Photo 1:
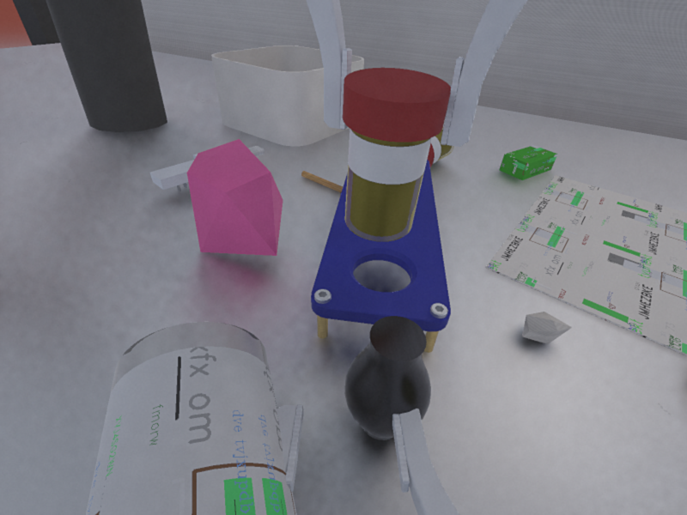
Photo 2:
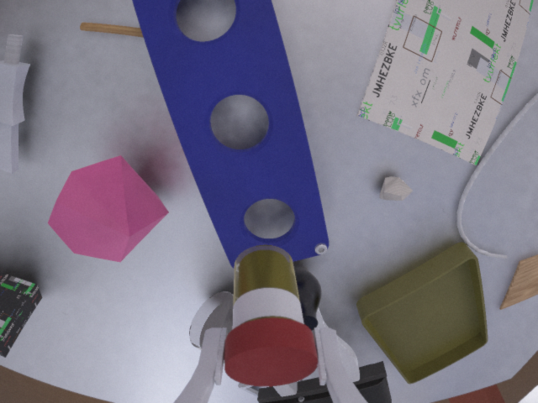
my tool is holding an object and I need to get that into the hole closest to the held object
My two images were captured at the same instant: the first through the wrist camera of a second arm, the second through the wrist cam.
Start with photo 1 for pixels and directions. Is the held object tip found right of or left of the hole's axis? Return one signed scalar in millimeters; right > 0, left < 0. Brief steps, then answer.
Tip at (378, 221), hole at (382, 268)
Gap along the axis ≈ 28.3 mm
Pushed straight in, it lands at (371, 273)
Its miss has a component of 10.2 px left
Scale that way ≈ 2.15 px/mm
Offset = 10.2 / 2.15 = 4.7 mm
Answer: -4.7
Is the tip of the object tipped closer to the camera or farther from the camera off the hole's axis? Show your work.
Tip at (378, 221)
50 mm back along its center line: (395, 95)
If it were straight, that would be at (393, 91)
The difference has a component of 3.3 px closer to the camera
At about 0.76 px/mm, that's 3.3 / 0.76 = 4.3 mm
Its back end leans asin(4.3 / 50) = 5° that way, so its tip points farther from the camera
Answer: farther
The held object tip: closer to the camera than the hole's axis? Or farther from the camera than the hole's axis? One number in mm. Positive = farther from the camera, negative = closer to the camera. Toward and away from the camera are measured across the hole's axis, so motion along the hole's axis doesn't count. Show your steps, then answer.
Photo 1: tip at (378, 221), hole at (382, 268)
Photo 2: tip at (263, 265), hole at (269, 223)
Let g be the gap along the axis, d the offset away from photo 1's camera, and s the offset to the right in photo 1
s ≈ -4.8 mm
In photo 1 it looks 18.8 mm out along the axis: 0.77 g + 0.63 d + 0.01 s = 18.8
In photo 2 it looks 19.6 mm out along the axis: 0.53 g - 0.83 d - 0.16 s = 19.6
Solving: g = 28.3 mm, d = -4.6 mm
Answer: -4.6
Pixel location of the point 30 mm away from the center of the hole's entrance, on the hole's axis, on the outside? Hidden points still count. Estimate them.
(390, 213)
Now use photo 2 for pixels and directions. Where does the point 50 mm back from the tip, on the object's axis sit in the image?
(270, 360)
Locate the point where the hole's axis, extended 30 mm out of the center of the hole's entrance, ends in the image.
(271, 258)
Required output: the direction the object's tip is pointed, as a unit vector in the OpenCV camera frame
[-0.07, -0.55, 0.83]
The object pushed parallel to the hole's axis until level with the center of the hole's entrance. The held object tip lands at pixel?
(263, 232)
